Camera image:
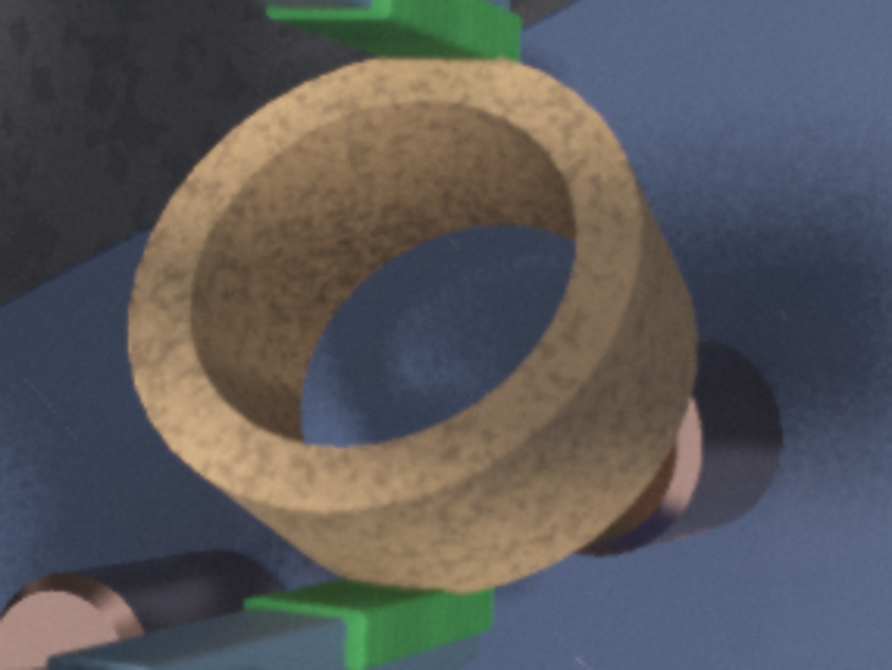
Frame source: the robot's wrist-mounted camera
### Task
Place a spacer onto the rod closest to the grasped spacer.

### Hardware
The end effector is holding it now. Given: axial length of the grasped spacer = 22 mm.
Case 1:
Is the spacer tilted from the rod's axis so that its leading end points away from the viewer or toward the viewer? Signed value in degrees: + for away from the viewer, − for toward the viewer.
8

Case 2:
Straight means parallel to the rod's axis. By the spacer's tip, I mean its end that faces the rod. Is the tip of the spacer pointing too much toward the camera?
No

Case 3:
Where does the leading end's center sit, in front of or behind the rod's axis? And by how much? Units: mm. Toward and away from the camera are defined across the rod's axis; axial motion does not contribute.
7 mm behind

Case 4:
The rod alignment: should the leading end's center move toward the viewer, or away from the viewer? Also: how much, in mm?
7 mm toward

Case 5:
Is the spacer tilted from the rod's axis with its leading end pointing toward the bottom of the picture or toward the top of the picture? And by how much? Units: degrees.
27° down

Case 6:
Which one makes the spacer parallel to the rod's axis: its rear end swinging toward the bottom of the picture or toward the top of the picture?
Down

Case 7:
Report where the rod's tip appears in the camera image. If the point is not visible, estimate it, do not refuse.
(588, 444)

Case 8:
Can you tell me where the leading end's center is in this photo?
(469, 374)

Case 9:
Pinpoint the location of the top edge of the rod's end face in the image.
(582, 348)

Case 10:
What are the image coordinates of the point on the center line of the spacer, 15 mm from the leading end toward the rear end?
(410, 301)

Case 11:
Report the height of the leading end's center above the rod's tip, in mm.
13

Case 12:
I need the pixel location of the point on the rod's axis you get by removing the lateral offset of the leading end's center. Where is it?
(531, 450)

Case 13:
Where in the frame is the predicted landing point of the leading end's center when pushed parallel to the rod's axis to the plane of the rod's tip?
(530, 374)

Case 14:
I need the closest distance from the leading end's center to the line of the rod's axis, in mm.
10
